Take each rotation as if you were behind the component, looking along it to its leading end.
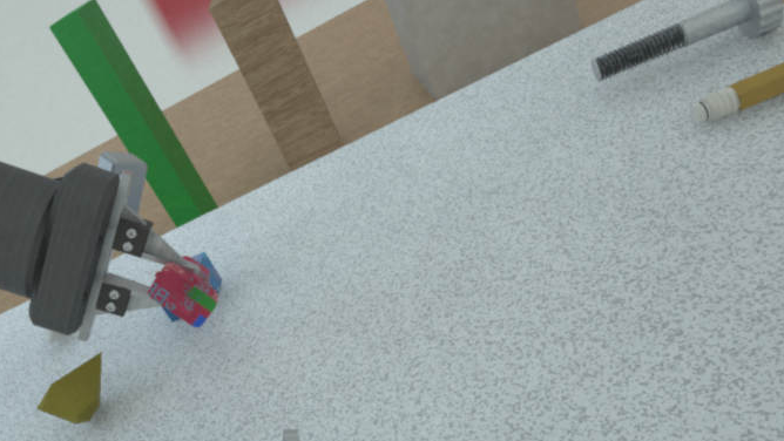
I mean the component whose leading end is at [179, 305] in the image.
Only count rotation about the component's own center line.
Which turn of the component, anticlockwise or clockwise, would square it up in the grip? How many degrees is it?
17 degrees clockwise

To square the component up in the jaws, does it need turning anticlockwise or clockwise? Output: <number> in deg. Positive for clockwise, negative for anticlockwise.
17
